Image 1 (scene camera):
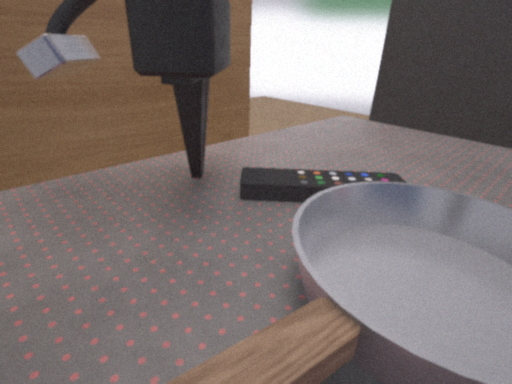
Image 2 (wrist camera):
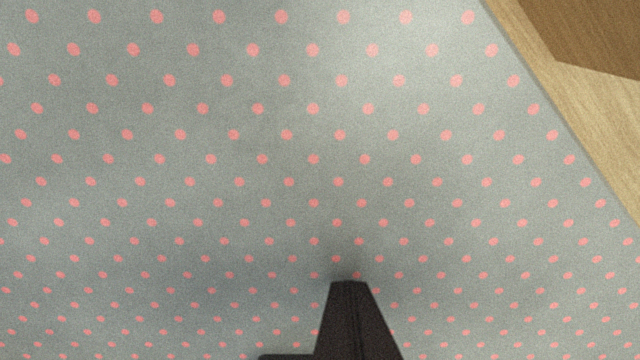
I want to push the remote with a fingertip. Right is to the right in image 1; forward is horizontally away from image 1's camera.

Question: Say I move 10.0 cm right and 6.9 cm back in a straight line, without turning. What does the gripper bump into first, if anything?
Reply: The remote
